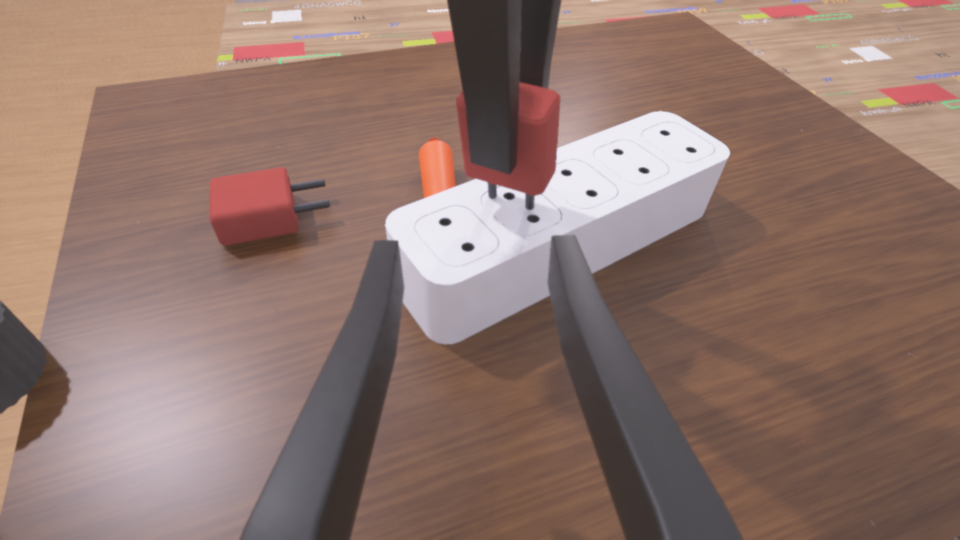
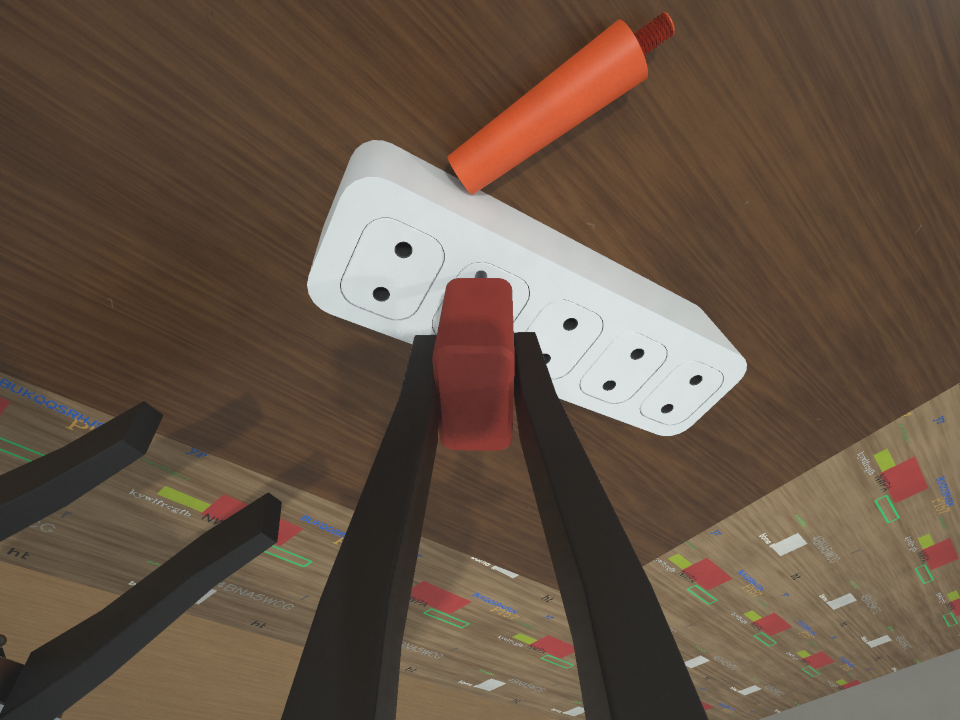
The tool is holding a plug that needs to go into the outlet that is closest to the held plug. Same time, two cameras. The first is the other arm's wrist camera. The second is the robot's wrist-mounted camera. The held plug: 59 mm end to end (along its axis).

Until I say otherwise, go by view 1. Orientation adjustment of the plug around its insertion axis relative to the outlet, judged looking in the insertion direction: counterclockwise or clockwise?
clockwise
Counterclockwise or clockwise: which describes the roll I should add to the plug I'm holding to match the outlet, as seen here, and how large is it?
Clockwise, 31°.
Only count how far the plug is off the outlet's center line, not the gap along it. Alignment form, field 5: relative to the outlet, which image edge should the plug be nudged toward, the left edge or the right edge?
Right edge
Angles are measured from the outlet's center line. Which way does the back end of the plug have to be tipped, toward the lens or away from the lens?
Away from the lens
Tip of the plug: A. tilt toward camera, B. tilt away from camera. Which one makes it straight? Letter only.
A
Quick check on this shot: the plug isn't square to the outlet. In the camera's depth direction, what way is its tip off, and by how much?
Away from the camera, 8°
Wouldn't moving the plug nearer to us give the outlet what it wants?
Yes
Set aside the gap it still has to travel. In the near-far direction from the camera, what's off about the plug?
It's too far from the camera.
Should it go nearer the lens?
Yes
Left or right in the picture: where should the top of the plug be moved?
Right
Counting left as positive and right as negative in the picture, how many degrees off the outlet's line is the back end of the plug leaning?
5°
